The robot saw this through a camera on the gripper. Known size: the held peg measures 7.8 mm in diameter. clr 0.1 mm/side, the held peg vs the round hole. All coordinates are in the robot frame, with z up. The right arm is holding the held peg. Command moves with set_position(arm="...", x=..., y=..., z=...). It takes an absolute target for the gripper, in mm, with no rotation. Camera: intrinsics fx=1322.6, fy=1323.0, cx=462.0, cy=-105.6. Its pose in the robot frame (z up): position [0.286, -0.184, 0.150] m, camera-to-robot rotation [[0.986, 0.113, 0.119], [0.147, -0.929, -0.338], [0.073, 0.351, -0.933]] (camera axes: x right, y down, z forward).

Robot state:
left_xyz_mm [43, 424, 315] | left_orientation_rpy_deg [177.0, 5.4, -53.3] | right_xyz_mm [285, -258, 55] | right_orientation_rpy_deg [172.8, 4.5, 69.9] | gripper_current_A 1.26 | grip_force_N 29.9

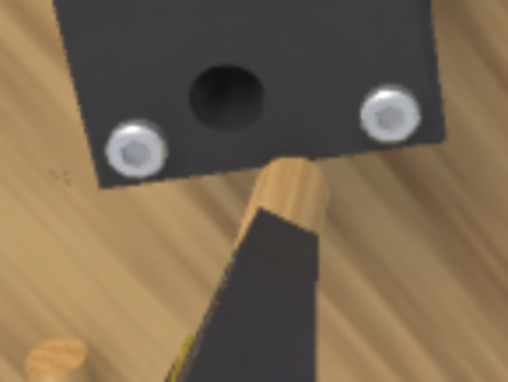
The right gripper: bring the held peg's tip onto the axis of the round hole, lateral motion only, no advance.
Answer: set_position(arm="right", x=277, y=-249, z=55)
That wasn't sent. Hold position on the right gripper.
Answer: set_position(arm="right", x=285, y=-258, z=55)
